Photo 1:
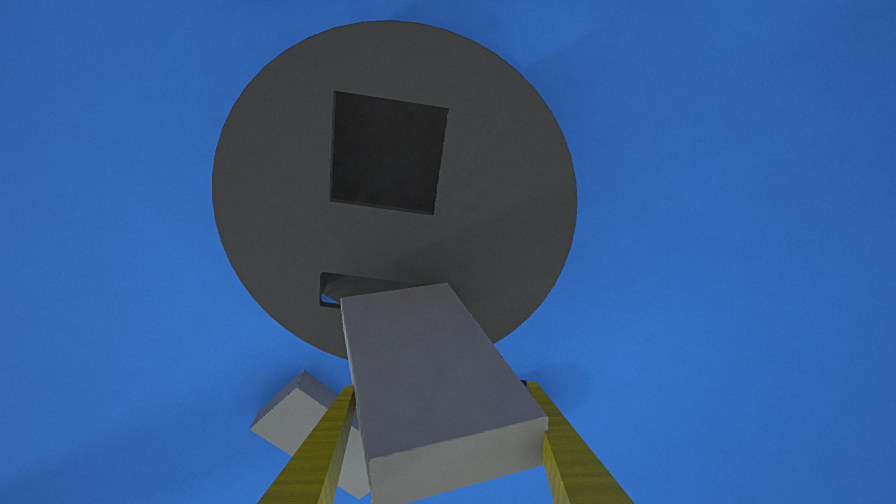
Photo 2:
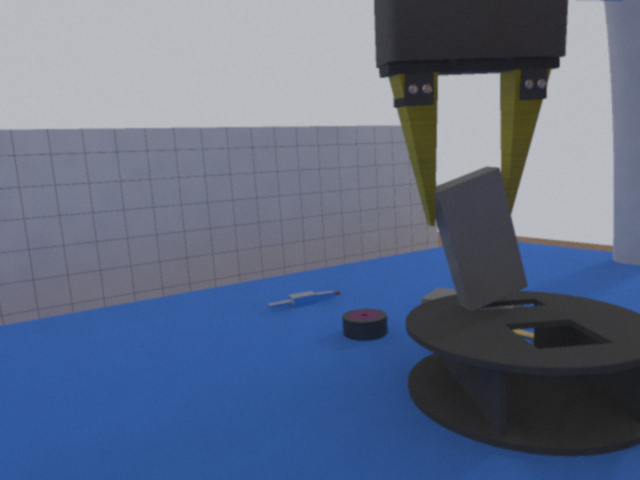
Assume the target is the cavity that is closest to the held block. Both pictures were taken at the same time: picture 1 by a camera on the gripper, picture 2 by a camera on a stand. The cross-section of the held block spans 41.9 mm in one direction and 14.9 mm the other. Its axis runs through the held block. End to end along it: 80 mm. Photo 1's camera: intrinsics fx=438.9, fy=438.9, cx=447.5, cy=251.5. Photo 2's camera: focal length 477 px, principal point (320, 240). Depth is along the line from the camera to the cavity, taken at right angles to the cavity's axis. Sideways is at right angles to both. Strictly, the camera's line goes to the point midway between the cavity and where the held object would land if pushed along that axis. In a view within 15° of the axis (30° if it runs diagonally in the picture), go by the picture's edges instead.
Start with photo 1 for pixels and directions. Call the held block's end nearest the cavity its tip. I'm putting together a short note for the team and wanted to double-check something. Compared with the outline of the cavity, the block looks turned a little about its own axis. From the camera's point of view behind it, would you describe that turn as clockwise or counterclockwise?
Counterclockwise
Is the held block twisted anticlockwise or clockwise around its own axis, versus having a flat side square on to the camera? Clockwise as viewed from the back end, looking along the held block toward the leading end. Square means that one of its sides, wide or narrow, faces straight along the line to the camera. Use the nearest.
clockwise
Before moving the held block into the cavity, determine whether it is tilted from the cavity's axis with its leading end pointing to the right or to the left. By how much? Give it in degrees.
15° left
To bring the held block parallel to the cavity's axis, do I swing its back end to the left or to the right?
left
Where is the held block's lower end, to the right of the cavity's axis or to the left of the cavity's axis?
right
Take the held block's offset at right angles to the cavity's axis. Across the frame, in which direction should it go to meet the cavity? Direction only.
left
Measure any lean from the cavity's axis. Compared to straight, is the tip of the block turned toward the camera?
No
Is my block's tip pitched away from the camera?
Yes.
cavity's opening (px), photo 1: (373, 295)
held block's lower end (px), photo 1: (397, 307)
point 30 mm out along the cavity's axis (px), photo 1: (361, 340)
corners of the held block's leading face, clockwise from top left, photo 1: (339, 297), (448, 282), (448, 315), (343, 332)
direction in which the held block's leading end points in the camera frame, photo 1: [-0.29, -0.33, 0.90]
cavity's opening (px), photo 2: (508, 304)
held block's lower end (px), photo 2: (493, 295)
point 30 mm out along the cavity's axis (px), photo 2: (508, 258)
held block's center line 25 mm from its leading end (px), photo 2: (484, 260)
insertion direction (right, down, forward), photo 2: [0.06, 0.99, 0.14]
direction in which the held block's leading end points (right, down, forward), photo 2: [0.32, 0.91, 0.25]
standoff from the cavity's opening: 6.4 mm
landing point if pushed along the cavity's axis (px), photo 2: (493, 305)
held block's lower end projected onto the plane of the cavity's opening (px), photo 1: (398, 298)
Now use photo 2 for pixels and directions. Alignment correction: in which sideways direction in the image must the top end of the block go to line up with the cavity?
Right
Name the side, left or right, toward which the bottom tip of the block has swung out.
right
